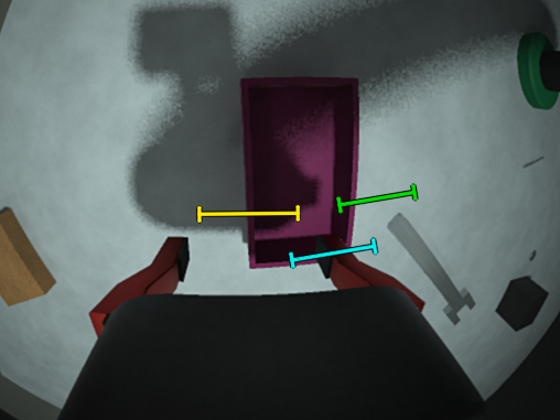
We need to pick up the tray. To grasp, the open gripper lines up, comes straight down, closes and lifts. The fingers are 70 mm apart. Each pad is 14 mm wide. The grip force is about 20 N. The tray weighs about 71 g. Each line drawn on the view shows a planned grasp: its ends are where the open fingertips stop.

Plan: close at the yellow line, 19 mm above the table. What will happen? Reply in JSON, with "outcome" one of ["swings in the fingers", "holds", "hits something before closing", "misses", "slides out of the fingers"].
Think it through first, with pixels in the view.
Open fingertips: (199, 214) and (297, 213)
Way in: clear.
The fingers overlap it by 18 mm from their tips.
Width at the pads: 4 mm
Once gripped, the pads press on it head-on.
Weight: about 71 g
Center of mass: (296, 170), 44 mm horizontally from the middle of where it's gripped
The pads can hold that.
Answer: {"outcome": "holds"}
